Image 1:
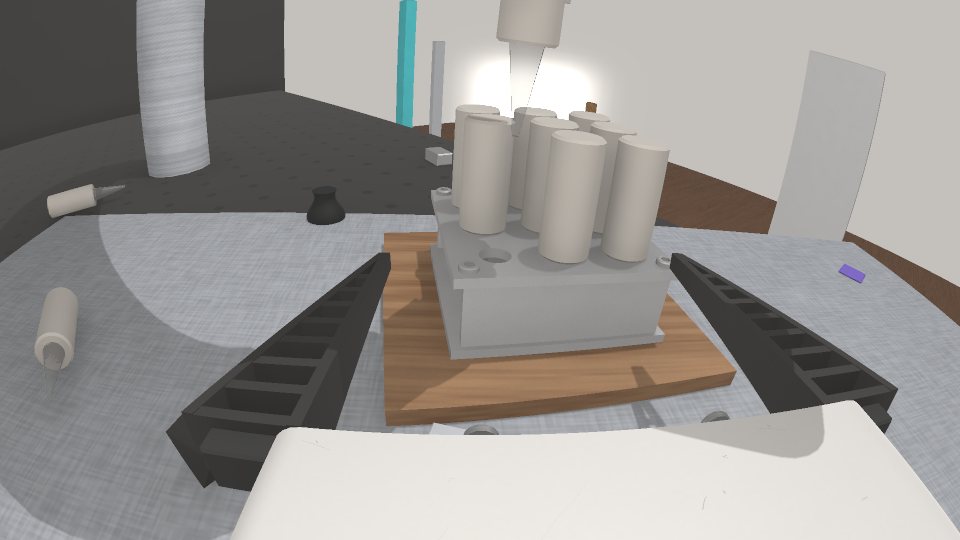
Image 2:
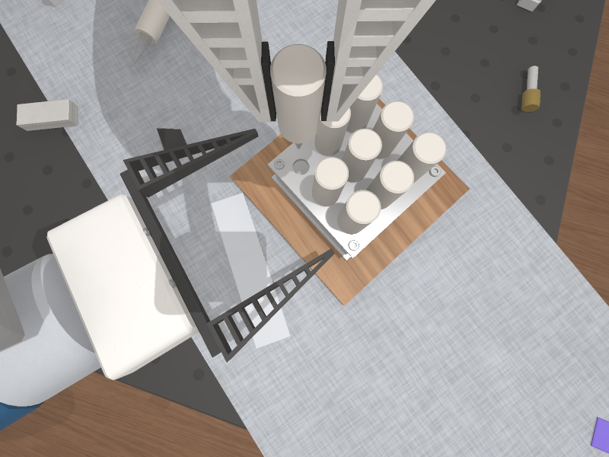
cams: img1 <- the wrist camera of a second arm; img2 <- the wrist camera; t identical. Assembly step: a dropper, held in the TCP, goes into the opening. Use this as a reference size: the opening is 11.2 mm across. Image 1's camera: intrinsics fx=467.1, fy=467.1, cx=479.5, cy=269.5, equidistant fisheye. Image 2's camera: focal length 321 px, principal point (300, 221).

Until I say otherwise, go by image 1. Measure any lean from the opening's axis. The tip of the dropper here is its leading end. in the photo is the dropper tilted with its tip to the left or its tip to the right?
left

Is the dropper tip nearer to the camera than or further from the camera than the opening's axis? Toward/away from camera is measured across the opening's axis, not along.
nearer

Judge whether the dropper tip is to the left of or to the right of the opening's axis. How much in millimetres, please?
2.9 mm right

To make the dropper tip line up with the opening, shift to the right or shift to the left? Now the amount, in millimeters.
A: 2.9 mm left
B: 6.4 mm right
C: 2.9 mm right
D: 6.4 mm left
A
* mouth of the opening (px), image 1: (495, 255)
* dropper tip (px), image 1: (515, 136)
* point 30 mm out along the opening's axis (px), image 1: (502, 169)
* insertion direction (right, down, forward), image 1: [-0.06, 0.88, 0.47]
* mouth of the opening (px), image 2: (300, 166)
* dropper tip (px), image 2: (298, 147)
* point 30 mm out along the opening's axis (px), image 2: (301, 148)
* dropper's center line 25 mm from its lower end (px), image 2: (298, 127)
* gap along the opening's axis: 41.7 mm
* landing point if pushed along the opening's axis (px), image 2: (298, 172)
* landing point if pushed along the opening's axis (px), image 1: (503, 260)

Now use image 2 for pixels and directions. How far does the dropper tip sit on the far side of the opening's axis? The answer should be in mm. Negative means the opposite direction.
-3.9

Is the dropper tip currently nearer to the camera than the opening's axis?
yes

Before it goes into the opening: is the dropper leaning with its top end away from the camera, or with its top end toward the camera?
toward

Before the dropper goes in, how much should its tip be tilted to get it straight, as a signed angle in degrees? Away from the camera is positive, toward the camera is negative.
-3°
